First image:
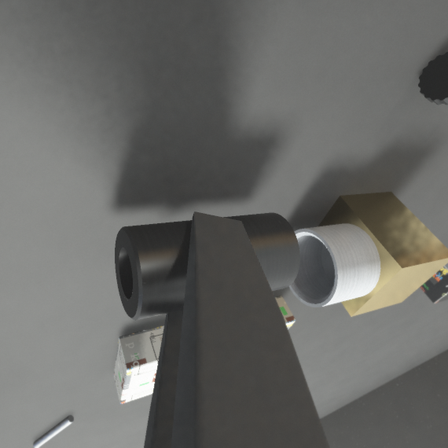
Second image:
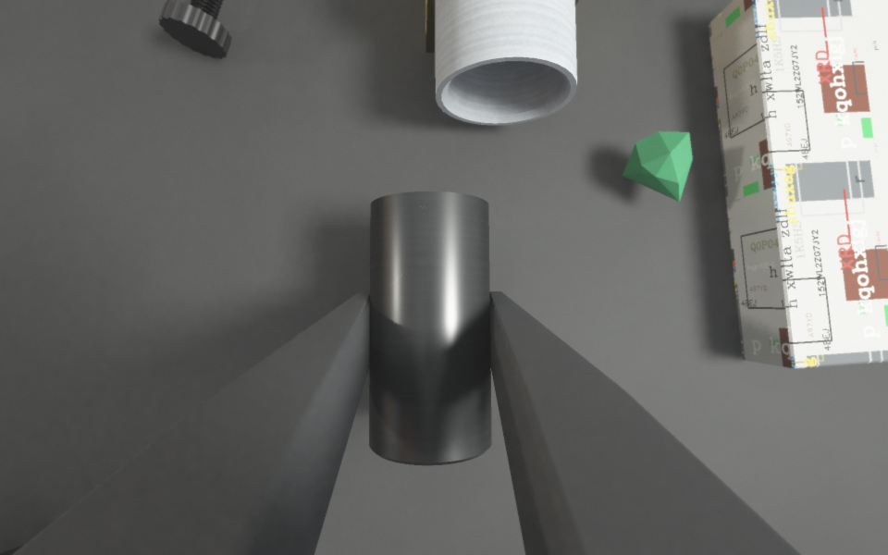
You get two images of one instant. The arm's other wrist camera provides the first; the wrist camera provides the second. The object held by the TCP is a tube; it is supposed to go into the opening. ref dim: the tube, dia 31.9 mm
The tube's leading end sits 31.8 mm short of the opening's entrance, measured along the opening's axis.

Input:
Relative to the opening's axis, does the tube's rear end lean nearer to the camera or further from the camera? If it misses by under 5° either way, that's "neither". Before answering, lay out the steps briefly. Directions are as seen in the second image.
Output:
If it were straight, the tube would be seen about 77° from end-on
It's seen about 77° from end-on
Its rear end leans 77 - 77 = 0°
Answer: neither
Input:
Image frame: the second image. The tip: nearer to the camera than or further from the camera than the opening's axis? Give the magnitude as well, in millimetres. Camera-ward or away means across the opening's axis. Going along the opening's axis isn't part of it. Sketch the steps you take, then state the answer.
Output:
The second image: tip at [429, 206], opening at [504, 96]
The first image: tip at [274, 250], opening at [307, 267]
Let g be the gap along the axis, d the offset away from the second image's camera, and s the offset to the right in the second image
s ≈ -20.9 mm
In the second image it looks 26.2 mm out along the axis: 0.9 g + 0.44 d + 0.04 s = 26.2
In the first image it looks -9.5 mm across the axis (down is positive): -0.81 d + 0.59 s = -9.5
Solving: g = 31.7 mm, d = -3.5 mm
Answer: 3.5 mm nearer
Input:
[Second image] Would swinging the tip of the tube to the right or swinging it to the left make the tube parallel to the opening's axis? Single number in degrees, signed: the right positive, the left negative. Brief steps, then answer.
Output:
Tip at [429, 206]
50 mm back along its center line: [430, 394]
If it were straight, that would be at [430, 394]
The difference has a component of 0.0 px to the left
At about 3.78 px/mm, that's 0.0 / 3.78 = 0.0 mm
Its rear end leans asin(0.0 / 50) = 0° that way
Answer: 0
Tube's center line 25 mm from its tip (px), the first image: [222, 258]
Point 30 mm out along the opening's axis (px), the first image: [257, 277]
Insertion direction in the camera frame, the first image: [0.89, -0.08, 0.45]
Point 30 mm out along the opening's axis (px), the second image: [506, 201]
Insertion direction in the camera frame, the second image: [-0.01, -1.00, 0.07]
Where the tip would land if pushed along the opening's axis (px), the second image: [429, 92]
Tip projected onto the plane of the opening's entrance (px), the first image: [330, 241]
